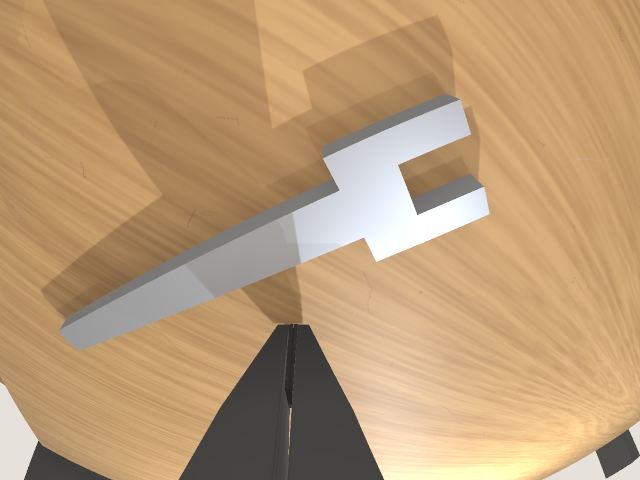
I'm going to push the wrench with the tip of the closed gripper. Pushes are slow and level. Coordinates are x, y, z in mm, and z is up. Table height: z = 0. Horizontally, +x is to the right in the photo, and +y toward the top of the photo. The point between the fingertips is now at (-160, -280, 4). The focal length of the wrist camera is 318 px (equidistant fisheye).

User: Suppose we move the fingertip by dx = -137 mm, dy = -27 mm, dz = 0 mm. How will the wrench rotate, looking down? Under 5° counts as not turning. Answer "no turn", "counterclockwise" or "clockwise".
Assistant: no turn
